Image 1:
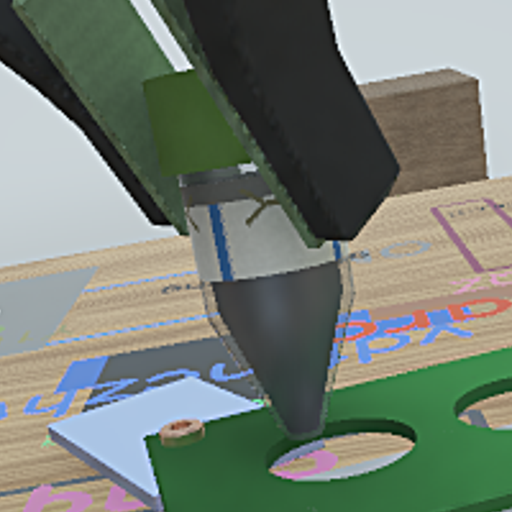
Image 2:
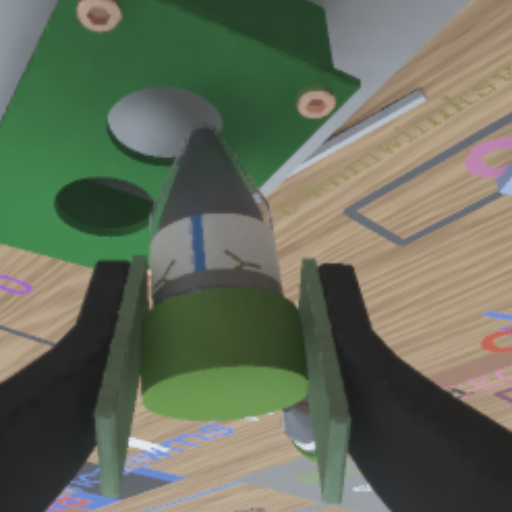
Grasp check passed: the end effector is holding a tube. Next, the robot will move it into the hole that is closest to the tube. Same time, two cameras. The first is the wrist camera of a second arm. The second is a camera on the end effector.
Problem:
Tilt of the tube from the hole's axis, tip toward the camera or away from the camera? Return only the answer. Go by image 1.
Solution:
Toward

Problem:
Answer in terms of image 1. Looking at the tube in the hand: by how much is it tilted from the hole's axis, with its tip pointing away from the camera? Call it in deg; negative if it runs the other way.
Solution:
-5

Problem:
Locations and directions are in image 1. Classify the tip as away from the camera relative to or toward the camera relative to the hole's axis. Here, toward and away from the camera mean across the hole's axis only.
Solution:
Away

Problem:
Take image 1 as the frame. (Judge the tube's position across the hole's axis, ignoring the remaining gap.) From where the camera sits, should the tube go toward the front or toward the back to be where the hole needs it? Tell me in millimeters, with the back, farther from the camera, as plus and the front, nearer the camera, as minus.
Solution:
-5.0 mm

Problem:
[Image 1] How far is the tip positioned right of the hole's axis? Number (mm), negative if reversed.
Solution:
-4.4

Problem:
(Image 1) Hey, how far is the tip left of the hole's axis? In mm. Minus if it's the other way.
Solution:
4.4
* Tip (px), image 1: [304, 434]
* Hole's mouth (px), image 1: [340, 447]
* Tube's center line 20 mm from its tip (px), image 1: [278, 288]
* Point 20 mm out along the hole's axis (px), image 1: [313, 300]
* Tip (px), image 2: [202, 131]
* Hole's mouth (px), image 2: [165, 129]
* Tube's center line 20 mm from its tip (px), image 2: [211, 229]
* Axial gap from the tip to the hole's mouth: 0.8 mm
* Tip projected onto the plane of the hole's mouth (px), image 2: [202, 128]
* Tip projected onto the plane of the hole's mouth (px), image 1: [305, 440]

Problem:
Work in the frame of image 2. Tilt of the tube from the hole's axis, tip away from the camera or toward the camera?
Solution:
Toward

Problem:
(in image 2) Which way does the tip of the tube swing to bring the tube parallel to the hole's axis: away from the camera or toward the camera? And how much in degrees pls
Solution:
Away, 4°
